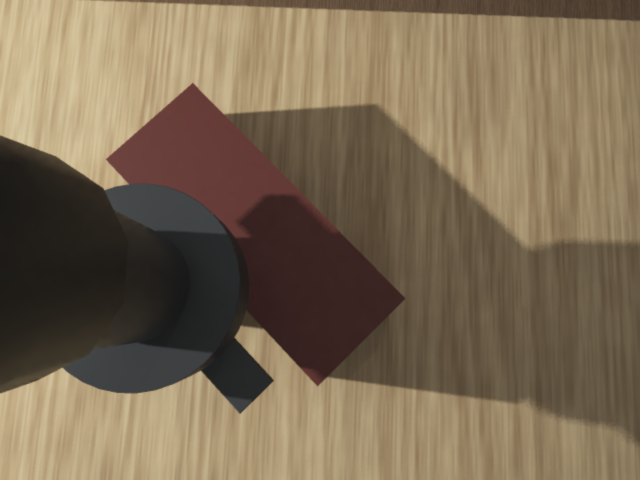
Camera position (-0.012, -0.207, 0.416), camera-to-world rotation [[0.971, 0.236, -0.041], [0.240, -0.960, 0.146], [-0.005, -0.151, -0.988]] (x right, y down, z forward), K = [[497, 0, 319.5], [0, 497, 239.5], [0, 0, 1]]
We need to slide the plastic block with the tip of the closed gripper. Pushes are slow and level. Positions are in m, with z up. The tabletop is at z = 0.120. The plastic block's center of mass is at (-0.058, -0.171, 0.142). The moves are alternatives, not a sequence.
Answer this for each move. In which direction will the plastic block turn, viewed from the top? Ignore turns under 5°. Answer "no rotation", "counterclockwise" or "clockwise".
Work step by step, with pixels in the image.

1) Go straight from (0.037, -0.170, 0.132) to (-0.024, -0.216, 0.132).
Center of mass: (257, 234)
Path: (420, 273) to (298, 328)
Looking along the push, its line passes 0.057 m left of the center of mass.
Pushing on the left turns it clockwise.
Answer: clockwise

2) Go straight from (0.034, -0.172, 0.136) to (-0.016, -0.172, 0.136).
Center of mass: (257, 234)
Path: (417, 276) to (330, 254)
The line of the push goes through the center of mass.
The fingertip meets that side 58° from head-on, so it slides along it, and the force ends up left of the center of mass.
That turns it clockwise.
Answer: clockwise

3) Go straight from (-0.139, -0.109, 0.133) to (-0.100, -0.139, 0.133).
Center of mass: (257, 234)
Path: (155, 106) to (204, 167)
Looking along the push, its line passes 0.001 m right of the center of mass.
That leaves almost no lever to turn it.
Answer: no rotation
